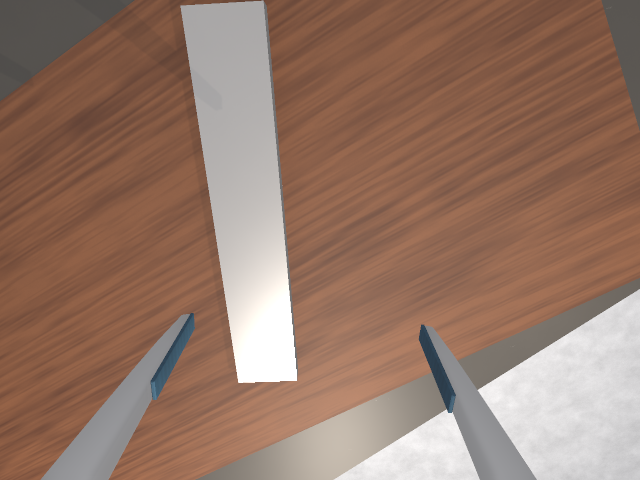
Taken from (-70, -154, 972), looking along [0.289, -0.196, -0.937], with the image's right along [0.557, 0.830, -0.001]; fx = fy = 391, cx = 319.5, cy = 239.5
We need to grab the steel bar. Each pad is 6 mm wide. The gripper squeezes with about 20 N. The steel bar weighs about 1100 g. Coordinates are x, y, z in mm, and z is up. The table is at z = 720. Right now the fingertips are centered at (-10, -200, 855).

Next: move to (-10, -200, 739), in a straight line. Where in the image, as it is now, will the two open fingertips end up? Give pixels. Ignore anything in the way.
(250, 219) and (375, 226)

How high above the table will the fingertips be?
19 mm

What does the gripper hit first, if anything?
Nothing

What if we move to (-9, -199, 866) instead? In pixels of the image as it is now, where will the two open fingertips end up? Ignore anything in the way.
(189, 339) and (432, 350)

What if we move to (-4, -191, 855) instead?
(226, 322) and (451, 333)
